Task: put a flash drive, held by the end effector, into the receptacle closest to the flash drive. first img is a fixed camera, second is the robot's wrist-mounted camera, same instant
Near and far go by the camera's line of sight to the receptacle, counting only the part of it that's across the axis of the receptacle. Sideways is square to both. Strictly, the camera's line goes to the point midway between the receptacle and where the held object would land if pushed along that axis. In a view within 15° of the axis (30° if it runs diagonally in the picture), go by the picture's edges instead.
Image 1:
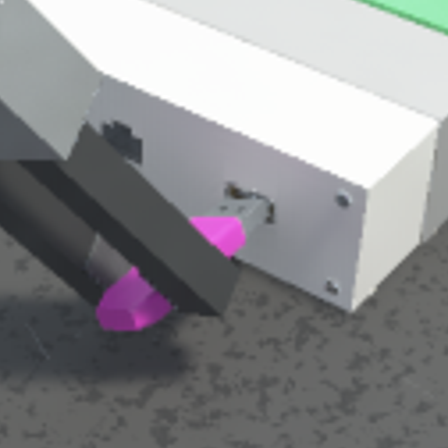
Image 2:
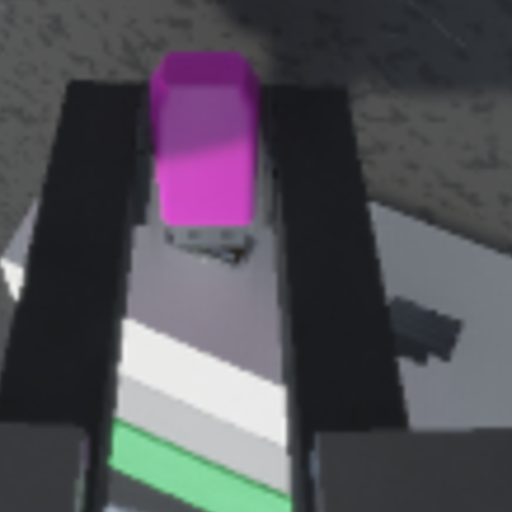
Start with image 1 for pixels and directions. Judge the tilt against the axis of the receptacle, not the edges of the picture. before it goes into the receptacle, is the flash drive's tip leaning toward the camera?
no
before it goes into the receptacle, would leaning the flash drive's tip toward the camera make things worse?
no
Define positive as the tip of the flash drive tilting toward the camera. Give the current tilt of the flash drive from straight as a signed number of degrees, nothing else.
-2.1
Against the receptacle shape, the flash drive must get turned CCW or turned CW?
CW
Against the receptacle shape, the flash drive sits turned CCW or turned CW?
CCW
